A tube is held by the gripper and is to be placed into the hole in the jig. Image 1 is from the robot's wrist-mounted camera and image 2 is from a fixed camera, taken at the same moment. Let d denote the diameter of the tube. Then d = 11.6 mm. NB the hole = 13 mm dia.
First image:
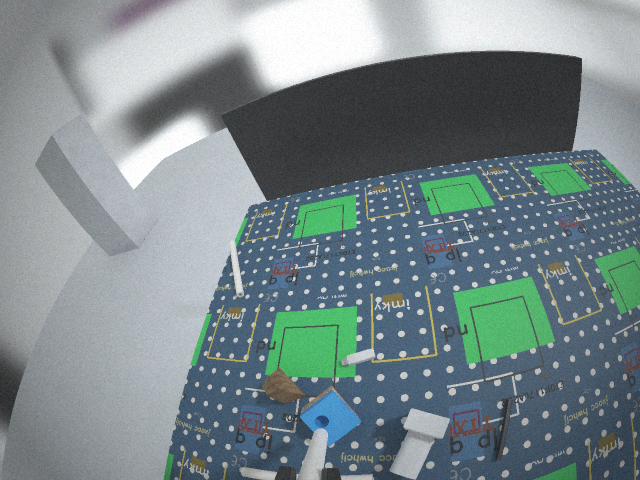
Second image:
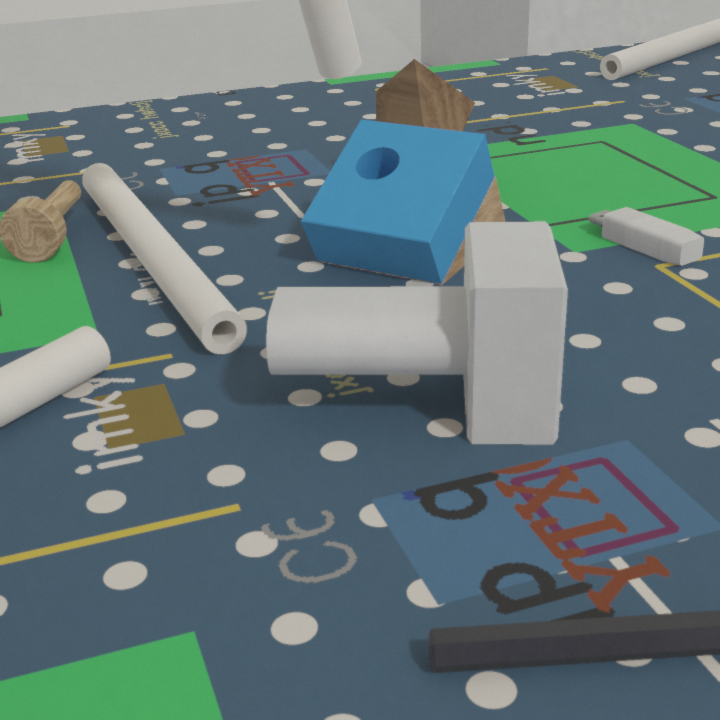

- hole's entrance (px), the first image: (321, 421)
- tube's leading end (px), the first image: (320, 434)
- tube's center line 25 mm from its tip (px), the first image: (318, 443)
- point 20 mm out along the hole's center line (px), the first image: (321, 427)
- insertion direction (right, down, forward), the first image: [0.01, 0.39, 0.92]
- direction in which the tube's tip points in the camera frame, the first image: [0.06, 0.45, 0.89]
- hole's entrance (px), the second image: (377, 163)
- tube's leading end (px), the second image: (339, 65)
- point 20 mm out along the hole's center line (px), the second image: (359, 110)
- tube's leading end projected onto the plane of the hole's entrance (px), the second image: (372, 163)
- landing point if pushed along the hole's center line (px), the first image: (321, 422)
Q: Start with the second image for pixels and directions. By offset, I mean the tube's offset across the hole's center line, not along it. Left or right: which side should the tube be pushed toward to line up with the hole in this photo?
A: right
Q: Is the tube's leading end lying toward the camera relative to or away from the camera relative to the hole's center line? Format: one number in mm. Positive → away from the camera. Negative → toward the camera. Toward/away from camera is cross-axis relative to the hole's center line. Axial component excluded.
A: 0.5
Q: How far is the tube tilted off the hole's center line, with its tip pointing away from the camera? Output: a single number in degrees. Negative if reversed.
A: -4
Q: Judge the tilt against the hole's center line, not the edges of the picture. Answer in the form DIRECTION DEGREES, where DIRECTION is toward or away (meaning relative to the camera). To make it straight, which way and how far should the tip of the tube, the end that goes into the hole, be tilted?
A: away 4
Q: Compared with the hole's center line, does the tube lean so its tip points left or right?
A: left
